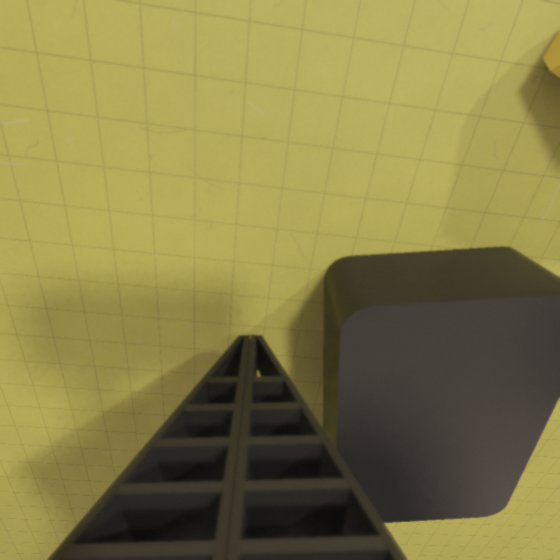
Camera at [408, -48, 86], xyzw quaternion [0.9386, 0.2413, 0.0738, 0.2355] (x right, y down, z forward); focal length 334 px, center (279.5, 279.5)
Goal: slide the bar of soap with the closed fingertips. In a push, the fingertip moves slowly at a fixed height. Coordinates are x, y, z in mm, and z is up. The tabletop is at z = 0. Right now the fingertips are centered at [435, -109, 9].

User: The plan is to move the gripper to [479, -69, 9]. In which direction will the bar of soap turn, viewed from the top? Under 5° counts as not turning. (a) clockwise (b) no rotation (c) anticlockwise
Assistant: a

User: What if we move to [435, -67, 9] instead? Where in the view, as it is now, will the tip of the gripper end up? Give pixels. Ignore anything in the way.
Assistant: [330, 234]

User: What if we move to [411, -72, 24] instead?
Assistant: [222, 227]
